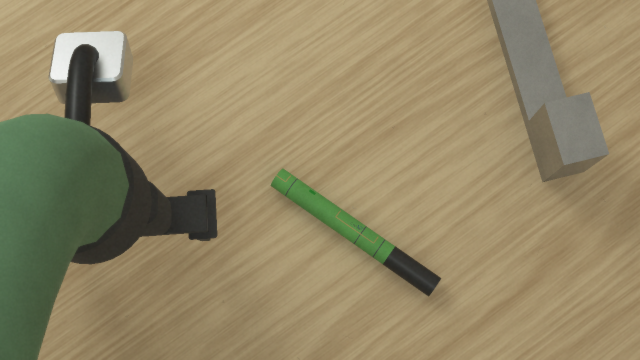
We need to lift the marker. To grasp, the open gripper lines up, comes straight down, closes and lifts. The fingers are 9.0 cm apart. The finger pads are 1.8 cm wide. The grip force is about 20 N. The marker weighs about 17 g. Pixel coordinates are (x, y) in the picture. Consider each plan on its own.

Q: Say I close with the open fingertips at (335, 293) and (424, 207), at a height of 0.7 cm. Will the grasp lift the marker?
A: Yes.

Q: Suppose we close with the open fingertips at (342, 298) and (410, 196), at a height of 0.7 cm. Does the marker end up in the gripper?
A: Yes.

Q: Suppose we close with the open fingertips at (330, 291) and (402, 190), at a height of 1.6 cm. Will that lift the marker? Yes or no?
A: No

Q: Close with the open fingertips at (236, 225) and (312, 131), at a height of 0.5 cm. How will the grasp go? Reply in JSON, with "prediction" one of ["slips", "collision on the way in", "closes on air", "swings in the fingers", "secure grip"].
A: {"prediction": "secure grip"}

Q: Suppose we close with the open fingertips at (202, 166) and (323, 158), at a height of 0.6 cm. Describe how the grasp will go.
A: A finger catches its edge, and pushes it aside.

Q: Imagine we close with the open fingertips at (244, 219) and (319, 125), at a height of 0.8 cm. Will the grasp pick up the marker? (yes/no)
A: yes

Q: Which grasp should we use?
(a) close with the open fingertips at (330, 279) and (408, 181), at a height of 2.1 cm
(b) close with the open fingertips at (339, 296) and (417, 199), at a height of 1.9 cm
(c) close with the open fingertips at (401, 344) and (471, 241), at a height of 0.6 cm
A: (c)
